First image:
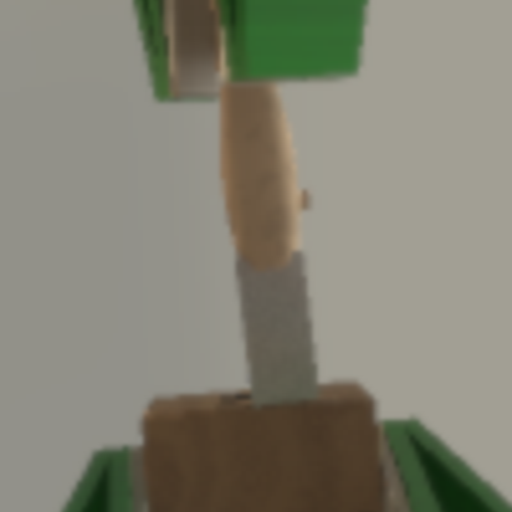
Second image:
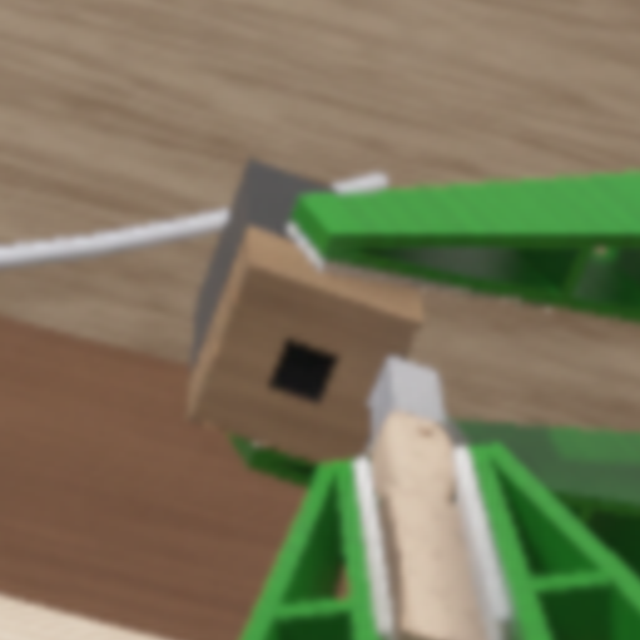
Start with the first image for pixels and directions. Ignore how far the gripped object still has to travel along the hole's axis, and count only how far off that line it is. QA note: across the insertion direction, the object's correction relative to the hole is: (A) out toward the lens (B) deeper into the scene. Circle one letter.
B
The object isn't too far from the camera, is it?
No, it isn't.
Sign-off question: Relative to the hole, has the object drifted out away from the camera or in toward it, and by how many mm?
In toward the camera, 10 mm
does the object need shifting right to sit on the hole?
no
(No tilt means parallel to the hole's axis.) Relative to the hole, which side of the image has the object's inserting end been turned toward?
Right
